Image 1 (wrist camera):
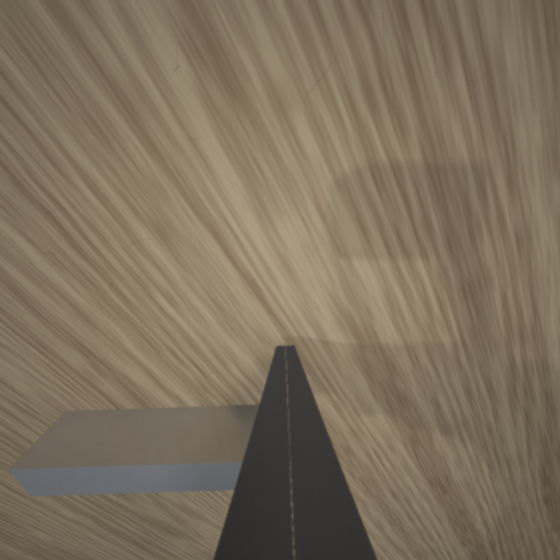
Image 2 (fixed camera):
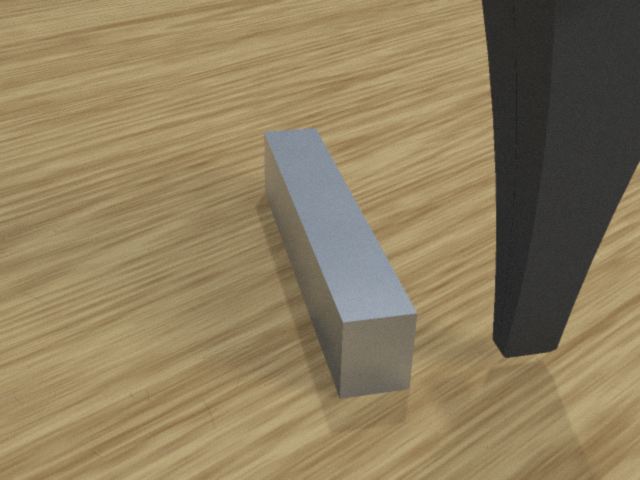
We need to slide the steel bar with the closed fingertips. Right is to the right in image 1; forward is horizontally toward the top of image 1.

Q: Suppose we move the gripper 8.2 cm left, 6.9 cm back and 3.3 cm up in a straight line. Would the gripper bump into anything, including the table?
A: Yes
